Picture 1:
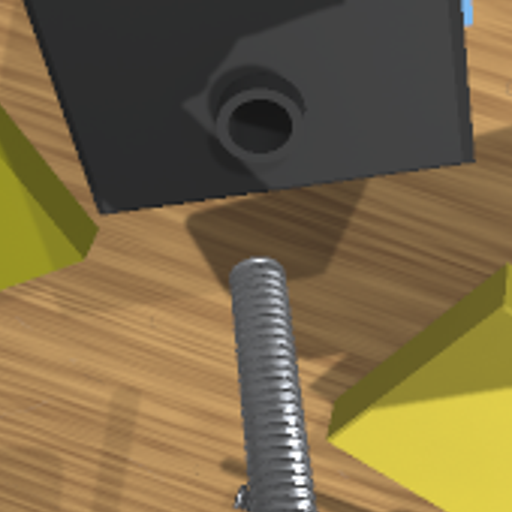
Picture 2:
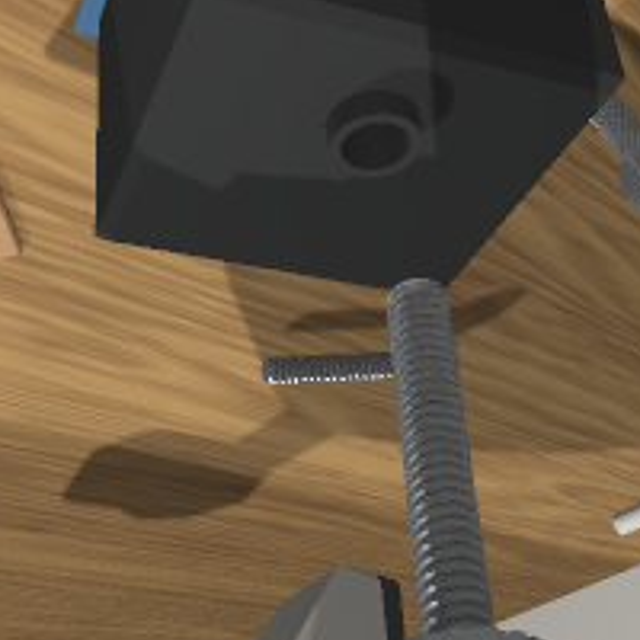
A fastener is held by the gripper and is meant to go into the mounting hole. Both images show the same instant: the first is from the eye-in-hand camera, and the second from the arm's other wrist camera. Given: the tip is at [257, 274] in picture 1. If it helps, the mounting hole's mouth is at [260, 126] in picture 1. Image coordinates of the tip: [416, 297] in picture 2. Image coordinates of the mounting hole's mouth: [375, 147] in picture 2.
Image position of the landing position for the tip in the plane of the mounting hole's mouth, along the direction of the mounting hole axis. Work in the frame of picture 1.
[265, 152]

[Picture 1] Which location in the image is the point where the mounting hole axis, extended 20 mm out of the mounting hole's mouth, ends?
[251, 234]

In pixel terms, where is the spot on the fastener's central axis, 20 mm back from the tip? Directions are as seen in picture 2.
[437, 466]

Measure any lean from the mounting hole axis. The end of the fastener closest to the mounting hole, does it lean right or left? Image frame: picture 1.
It leans left.

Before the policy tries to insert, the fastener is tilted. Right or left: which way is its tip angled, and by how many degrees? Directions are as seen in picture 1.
Left, 8 degrees

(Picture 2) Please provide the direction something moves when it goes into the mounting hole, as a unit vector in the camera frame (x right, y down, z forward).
[-0.05, -0.86, 0.51]

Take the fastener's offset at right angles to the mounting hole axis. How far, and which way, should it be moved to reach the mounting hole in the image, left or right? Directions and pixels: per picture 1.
0.8 mm left

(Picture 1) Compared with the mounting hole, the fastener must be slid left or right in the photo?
Left

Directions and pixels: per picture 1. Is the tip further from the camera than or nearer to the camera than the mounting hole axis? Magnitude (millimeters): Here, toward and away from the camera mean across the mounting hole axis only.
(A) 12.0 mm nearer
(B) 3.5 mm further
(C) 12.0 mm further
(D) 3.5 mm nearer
B

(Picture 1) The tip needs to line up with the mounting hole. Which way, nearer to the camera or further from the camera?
Nearer

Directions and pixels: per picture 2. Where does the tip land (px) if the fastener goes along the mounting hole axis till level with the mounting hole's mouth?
[390, 124]

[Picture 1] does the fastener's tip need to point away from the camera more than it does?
yes

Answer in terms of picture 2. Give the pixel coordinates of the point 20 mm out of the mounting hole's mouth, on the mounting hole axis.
[396, 299]

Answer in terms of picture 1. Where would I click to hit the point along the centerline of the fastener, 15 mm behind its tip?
[269, 389]

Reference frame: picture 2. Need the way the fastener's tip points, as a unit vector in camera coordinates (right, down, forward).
[0.00, -0.76, 0.64]

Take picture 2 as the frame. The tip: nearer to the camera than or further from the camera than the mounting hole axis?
Nearer

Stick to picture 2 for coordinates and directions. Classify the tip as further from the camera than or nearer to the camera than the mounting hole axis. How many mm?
Nearer, 3.1 mm

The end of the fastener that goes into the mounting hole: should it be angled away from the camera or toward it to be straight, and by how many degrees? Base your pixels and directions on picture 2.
Toward the camera, 10°

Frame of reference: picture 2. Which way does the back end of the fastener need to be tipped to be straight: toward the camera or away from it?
The back end needs to be tipped away from the camera.
